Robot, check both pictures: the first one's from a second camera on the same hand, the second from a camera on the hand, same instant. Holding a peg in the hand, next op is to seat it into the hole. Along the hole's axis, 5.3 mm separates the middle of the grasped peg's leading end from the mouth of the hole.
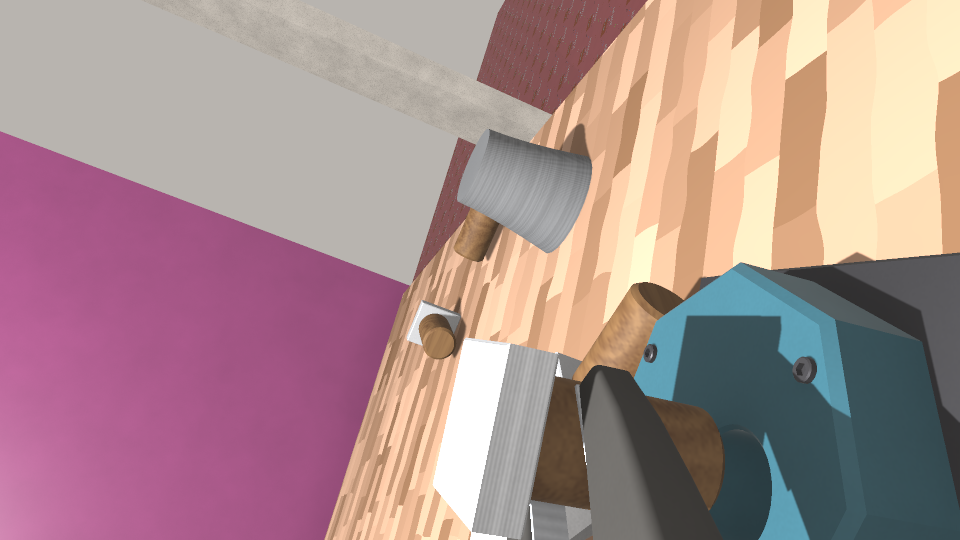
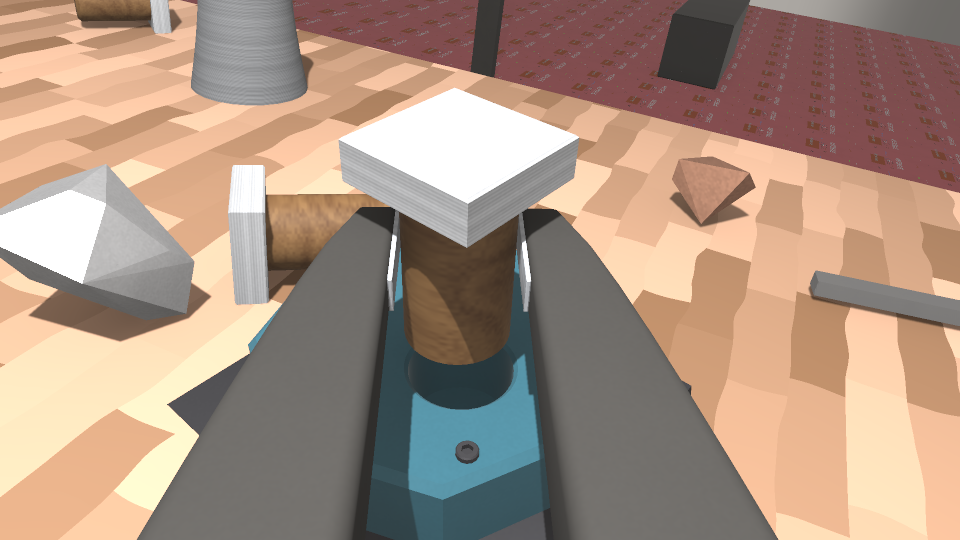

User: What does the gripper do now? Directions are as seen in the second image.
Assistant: Move the peg 0.9 mm to the right and 4.2 mm nearer to the camera. Then slide it straight in.
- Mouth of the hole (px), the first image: [728, 489]
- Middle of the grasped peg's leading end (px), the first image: [694, 466]
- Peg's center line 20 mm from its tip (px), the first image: [596, 447]
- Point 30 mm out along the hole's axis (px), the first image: [577, 461]
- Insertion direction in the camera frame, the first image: [0.94, 0.23, 0.23]
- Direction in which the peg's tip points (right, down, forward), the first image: [0.94, 0.23, 0.23]
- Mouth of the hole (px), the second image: [461, 366]
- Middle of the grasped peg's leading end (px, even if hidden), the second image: [457, 332]
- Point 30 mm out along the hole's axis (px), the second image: [463, 247]
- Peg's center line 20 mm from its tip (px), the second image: [458, 253]
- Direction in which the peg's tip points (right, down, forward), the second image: [-0.03, 0.79, 0.61]
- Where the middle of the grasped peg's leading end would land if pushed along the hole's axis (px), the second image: [456, 351]
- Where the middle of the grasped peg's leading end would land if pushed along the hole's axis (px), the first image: [719, 470]
